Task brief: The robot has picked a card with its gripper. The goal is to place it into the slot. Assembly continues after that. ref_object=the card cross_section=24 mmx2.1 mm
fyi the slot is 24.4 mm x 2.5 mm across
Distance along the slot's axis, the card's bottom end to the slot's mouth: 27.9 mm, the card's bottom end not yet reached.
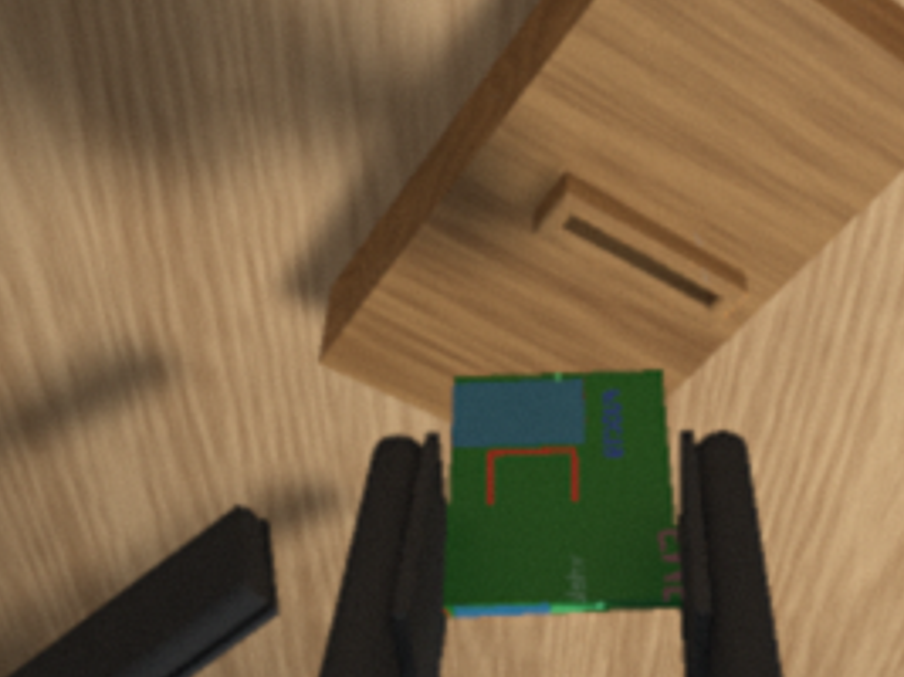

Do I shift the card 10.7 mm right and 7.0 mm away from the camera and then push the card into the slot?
Not yet. Tilt the card's rear end 2° toward the camera, pivoting on its leading end. Roll it 36° clockwise, as seen from its rear end. Then make that move, and push it straight in.
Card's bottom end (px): x=558, y=377
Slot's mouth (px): x=642, y=265
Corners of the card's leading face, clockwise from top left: x=453, y=374, x=662, y=367, x=662, y=380, x=455, y=387
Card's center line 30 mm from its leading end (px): x=563, y=592
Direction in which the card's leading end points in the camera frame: [-0.05, -0.78, 0.63]
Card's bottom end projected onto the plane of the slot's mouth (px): x=559, y=225
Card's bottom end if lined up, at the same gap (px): x=651, y=417
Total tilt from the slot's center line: 2°
